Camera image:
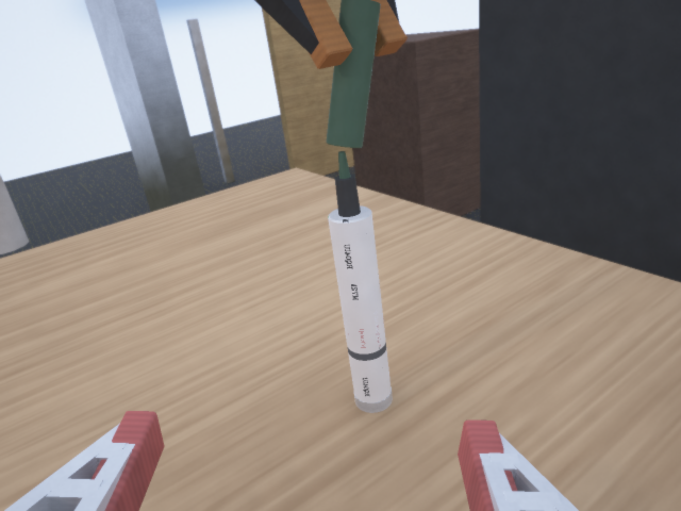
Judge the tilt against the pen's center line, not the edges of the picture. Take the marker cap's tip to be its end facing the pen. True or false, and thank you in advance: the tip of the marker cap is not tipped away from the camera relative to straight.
True
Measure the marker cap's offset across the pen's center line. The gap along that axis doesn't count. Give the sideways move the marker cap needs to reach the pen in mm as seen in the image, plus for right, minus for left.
-1.1 mm
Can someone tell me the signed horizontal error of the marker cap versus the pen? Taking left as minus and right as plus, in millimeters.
+1.1 mm
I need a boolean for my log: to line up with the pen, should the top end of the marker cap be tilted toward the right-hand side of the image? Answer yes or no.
no
